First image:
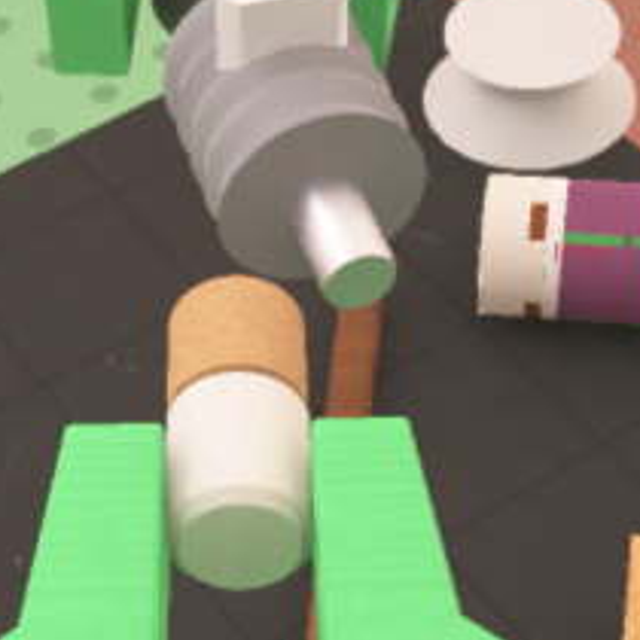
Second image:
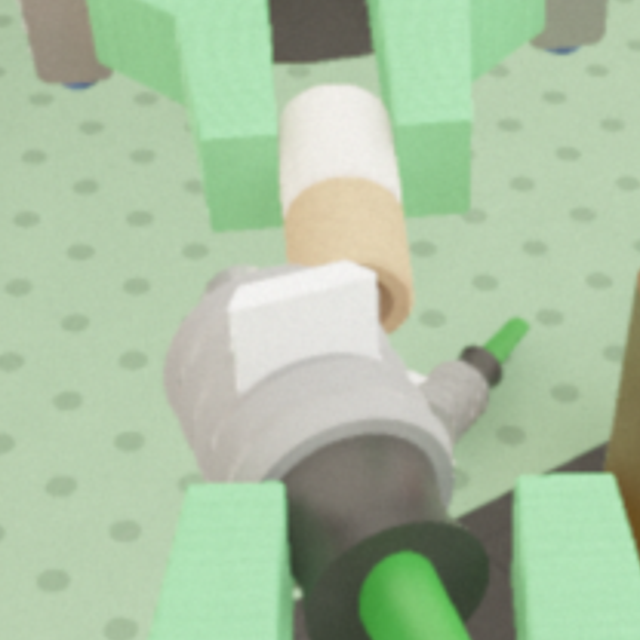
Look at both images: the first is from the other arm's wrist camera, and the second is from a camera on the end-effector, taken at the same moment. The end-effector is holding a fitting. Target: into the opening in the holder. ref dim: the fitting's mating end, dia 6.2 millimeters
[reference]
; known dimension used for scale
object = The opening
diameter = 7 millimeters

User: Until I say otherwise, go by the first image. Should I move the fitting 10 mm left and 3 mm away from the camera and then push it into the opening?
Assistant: No. Swing the fitting's tail end 15.3° right and 8.9° away from the camera, pivoting on its tip. Then make that move, and push it straight in.
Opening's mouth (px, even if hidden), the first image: (236, 325)
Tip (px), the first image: (360, 282)
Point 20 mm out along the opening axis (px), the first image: (234, 177)
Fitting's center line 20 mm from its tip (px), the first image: (284, 116)
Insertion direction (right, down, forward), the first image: [0.02, 0.71, -0.71]
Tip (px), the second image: (235, 294)
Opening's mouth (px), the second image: (353, 305)
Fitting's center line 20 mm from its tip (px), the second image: (313, 438)
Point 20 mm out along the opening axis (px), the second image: (372, 483)
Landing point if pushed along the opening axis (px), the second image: (235, 286)
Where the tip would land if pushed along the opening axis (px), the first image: (361, 290)
